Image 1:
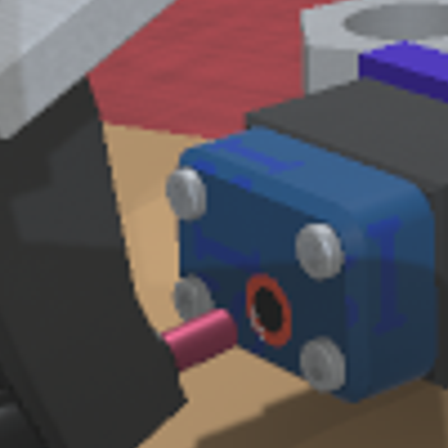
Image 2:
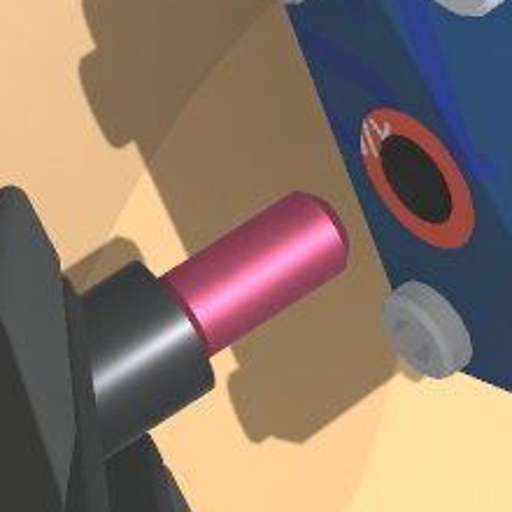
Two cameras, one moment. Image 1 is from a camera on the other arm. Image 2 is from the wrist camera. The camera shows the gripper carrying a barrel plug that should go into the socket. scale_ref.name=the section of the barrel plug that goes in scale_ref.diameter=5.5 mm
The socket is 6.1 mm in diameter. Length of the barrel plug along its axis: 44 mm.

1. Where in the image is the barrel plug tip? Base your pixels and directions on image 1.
(228, 326)

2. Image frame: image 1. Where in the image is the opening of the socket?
(268, 310)

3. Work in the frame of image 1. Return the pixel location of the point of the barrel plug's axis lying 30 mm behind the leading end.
(28, 419)

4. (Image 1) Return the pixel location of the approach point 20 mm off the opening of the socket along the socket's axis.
(138, 357)

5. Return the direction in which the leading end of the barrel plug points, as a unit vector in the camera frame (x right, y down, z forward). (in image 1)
[0.81, -0.37, 0.46]

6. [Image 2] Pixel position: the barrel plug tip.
(329, 224)

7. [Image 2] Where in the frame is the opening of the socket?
(415, 179)

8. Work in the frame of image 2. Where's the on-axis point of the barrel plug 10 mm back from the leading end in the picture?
(186, 316)

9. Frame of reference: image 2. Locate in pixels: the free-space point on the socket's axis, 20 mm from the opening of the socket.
(143, 371)

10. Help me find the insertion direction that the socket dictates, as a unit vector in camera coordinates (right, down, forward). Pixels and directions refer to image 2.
[0.81, -0.57, 0.16]

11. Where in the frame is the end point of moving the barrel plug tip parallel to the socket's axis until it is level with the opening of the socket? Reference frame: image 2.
(406, 170)

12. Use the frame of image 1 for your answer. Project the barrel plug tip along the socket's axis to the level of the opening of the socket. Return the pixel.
(266, 312)

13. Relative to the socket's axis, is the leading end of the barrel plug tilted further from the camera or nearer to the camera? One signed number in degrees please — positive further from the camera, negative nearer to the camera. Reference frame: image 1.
-2.3

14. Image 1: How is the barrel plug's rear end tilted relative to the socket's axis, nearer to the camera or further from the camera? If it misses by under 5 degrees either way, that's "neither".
neither

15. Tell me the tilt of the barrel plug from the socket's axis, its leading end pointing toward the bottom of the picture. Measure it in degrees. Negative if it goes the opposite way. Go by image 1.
-4.4

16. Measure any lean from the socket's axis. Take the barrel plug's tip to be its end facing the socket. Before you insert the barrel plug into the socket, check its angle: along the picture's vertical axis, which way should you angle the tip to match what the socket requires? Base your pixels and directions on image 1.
Down

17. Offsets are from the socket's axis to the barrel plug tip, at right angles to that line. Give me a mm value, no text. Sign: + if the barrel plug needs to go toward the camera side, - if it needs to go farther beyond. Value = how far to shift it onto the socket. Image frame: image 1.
0.8
